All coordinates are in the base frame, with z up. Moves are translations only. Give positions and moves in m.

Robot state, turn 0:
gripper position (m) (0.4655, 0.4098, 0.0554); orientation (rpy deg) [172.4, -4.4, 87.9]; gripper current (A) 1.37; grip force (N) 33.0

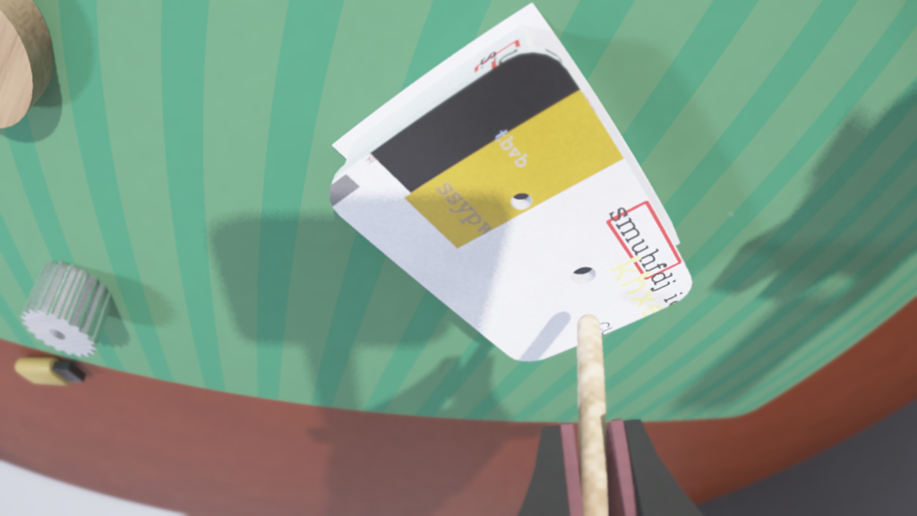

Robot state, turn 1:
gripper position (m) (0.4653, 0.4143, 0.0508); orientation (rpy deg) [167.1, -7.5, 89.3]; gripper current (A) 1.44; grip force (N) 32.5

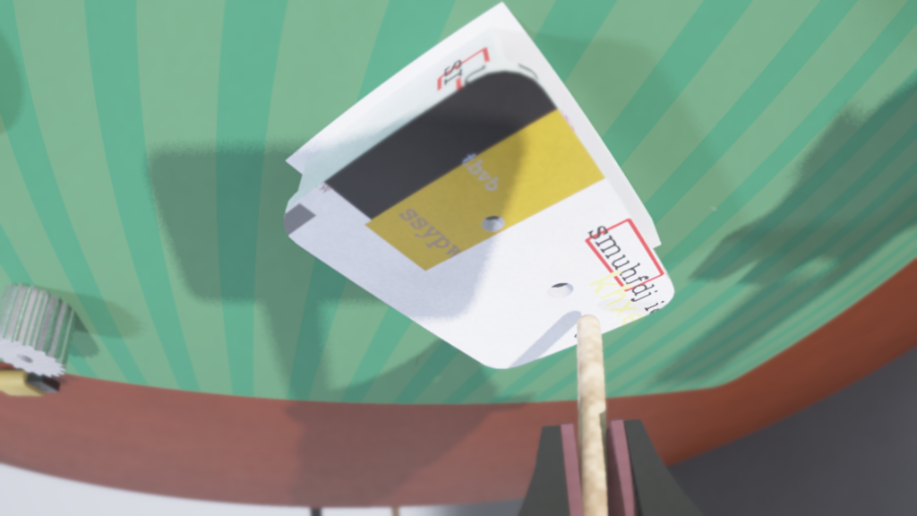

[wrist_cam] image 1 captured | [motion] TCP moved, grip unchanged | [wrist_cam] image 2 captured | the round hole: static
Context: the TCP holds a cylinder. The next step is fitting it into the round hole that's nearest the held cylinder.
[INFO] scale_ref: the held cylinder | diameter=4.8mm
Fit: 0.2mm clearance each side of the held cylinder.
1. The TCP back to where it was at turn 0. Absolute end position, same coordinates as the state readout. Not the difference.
(0.4655, 0.4098, 0.0554)
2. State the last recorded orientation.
[167.1, -7.5, 89.3]
